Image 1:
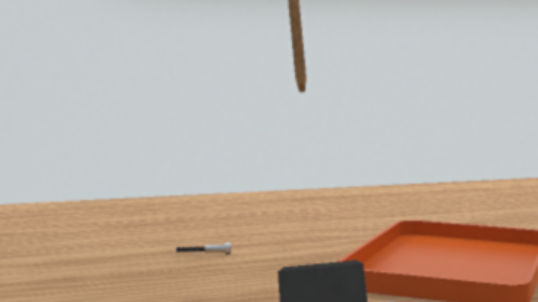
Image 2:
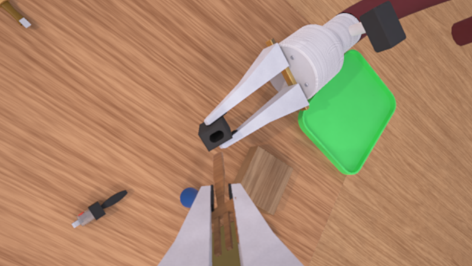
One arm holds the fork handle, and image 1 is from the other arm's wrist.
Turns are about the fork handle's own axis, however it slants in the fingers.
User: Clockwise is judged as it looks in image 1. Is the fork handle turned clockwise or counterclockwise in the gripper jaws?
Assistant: Clockwise
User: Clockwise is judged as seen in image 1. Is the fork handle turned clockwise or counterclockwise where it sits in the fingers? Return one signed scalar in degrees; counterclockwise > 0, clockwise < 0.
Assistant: -27
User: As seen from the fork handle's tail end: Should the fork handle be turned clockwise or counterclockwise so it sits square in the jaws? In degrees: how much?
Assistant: Clockwise, 27°
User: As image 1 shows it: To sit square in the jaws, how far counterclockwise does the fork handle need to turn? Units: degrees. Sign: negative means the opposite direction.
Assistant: 27
